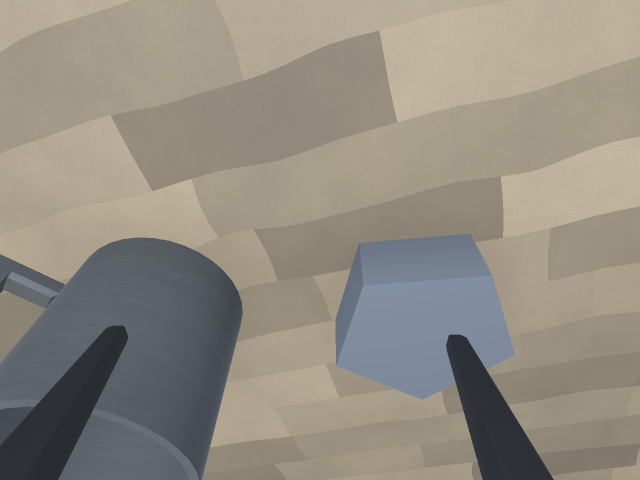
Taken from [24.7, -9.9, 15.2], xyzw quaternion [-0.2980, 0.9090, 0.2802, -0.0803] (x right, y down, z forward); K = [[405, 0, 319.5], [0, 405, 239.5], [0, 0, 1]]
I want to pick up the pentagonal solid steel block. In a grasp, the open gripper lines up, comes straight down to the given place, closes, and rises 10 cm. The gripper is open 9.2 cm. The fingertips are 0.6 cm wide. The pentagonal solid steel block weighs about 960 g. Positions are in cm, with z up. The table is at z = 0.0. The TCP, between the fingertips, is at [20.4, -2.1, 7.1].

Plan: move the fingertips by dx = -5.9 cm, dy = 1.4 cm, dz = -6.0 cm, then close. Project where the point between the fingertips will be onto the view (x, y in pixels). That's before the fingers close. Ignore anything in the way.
[385, 308]

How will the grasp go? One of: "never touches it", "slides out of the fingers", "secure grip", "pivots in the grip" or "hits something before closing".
hits something before closing

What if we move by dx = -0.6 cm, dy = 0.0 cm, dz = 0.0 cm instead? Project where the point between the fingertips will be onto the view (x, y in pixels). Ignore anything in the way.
[304, 345]

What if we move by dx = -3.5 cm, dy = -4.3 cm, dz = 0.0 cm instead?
[485, 302]

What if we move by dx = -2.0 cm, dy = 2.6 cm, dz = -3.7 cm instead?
[301, 323]

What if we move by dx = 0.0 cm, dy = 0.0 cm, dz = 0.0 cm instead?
[285, 335]

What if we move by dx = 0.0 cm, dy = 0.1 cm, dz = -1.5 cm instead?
[289, 301]

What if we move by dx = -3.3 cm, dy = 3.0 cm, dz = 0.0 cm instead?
[317, 424]

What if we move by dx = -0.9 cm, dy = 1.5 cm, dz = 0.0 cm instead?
[284, 376]
